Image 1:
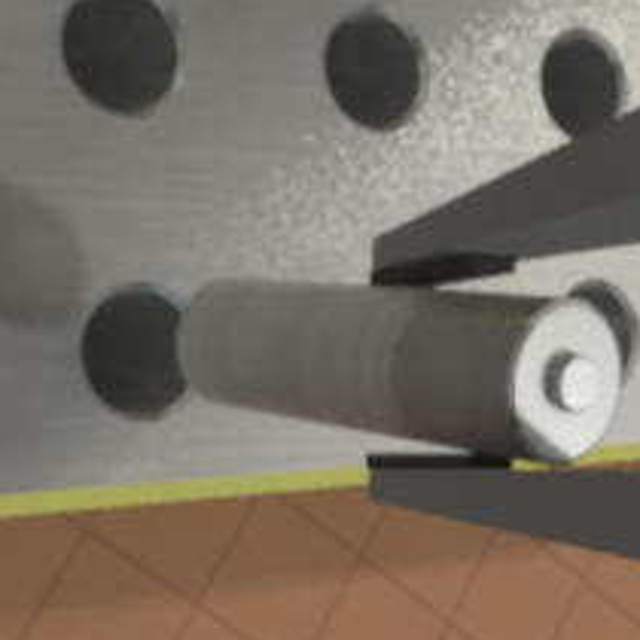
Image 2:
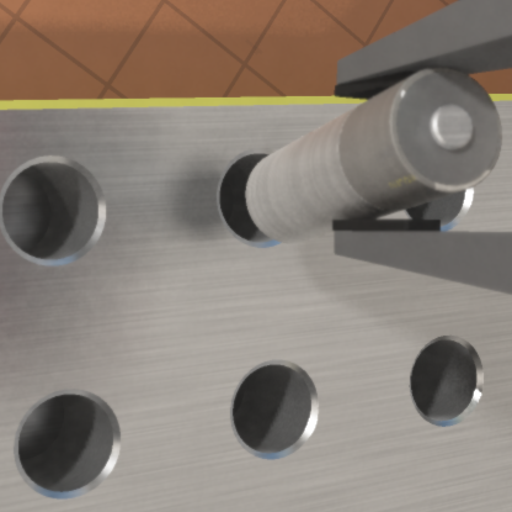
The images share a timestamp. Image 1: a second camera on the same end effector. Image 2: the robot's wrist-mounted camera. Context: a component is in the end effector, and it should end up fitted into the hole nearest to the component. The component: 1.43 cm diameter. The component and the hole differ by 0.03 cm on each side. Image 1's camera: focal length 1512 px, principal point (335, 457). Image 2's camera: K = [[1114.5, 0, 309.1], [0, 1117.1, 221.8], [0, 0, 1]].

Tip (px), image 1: (229, 341)
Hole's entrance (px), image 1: (142, 351)
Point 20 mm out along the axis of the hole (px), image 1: (223, 340)
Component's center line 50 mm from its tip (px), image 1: (568, 383)
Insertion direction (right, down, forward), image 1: [-0.53, 0.00, 0.85]
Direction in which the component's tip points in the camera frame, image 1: [-0.62, -0.13, 0.77]
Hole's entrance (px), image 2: (262, 197)
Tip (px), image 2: (289, 197)
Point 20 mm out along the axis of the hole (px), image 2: (321, 194)
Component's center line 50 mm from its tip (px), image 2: (448, 128)
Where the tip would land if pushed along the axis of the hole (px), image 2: (245, 199)
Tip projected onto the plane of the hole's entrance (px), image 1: (167, 349)

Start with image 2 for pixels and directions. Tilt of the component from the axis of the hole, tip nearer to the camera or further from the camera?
Further

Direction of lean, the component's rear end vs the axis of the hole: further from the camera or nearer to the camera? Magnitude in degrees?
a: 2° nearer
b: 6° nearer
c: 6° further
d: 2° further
b

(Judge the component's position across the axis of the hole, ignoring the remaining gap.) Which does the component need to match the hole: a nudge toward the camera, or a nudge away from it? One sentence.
It needs a nudge away from the camera.
